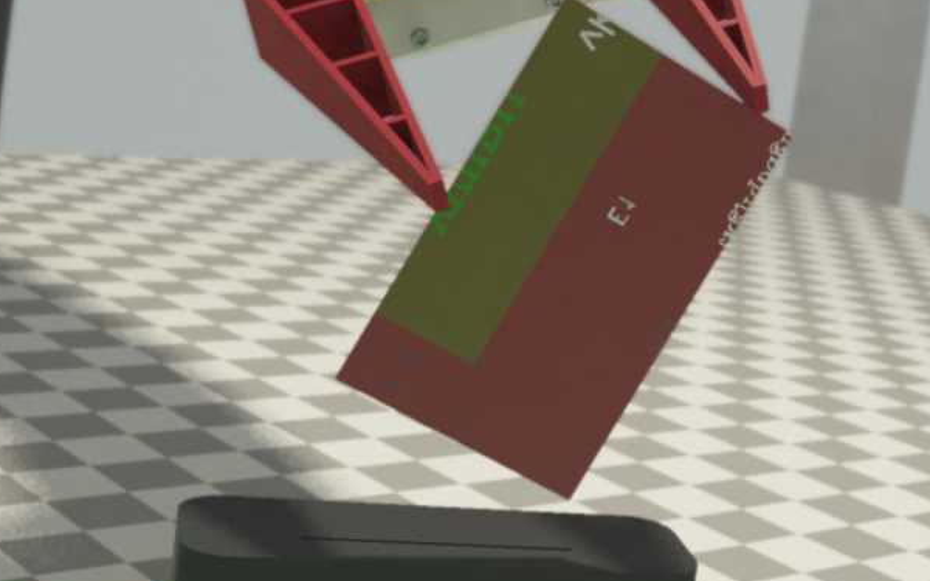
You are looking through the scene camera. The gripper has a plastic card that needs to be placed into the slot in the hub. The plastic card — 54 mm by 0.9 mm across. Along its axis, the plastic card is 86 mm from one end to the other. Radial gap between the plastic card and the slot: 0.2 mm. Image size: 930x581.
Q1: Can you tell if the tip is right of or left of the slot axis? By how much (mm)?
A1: right, 0.5 mm
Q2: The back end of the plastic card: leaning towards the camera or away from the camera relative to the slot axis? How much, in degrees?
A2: away, 3°
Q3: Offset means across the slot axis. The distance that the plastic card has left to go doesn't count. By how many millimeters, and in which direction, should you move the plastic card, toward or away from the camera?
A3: 2.8 mm away from the camera
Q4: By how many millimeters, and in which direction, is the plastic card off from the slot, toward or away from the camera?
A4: 2.8 mm toward the camera
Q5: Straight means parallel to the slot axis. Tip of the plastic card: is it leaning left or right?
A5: Left.
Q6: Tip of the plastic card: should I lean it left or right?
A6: Right.
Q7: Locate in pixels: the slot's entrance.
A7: [438, 543]
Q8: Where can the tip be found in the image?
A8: [454, 440]
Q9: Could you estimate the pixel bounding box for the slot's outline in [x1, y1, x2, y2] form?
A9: [305, 536, 567, 550]
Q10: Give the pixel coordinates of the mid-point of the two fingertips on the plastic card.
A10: [603, 147]
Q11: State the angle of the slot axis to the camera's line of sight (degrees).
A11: 71°
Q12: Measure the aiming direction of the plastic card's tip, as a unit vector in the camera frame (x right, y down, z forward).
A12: [-0.52, 0.85, 0.03]
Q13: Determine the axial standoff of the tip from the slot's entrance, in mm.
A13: 22.2 mm
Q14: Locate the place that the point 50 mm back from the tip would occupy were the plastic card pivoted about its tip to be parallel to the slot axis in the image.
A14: [486, 190]
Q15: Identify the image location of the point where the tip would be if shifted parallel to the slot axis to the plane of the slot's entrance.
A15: [440, 548]
